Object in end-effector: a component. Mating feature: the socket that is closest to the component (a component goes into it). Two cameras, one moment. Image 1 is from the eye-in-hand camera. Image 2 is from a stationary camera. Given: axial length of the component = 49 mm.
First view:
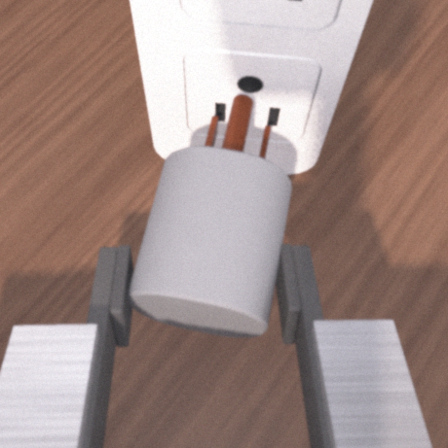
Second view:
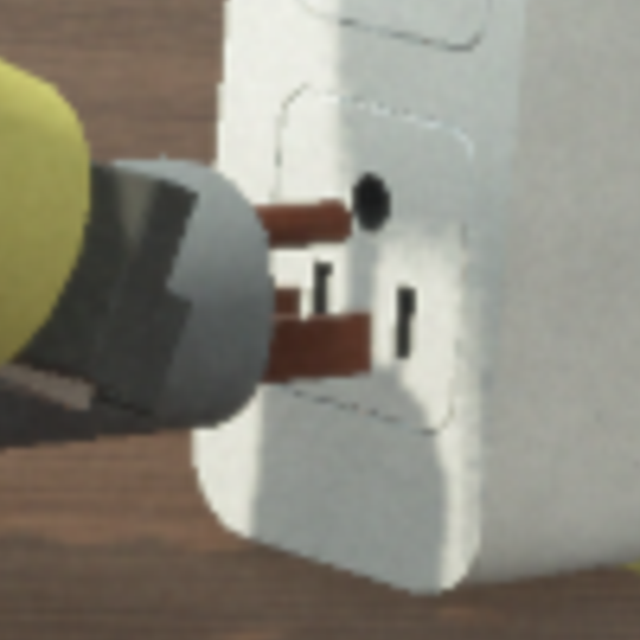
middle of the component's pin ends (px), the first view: [242, 114]
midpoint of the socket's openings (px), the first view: [248, 101]
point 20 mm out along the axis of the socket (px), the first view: [242, 176]
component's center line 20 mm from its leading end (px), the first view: [225, 190]
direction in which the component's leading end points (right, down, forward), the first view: [0.19, -0.91, 0.38]
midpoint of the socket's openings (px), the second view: [366, 260]
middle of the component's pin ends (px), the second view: [338, 278]
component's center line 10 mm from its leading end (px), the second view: [255, 286]
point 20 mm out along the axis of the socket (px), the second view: [214, 275]
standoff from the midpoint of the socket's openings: 3 mm
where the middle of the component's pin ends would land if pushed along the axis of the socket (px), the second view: [357, 276]
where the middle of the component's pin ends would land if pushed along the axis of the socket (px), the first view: [243, 106]
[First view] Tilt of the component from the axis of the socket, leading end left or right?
right
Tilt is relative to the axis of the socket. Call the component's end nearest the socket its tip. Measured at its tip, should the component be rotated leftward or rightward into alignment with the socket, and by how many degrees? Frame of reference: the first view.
Leftward, 7°
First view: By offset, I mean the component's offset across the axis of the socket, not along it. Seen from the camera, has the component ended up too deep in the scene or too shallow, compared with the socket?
Too deep
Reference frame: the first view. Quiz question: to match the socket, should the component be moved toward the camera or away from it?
Toward it
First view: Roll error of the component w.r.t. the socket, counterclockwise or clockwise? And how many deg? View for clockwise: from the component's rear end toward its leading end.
0°
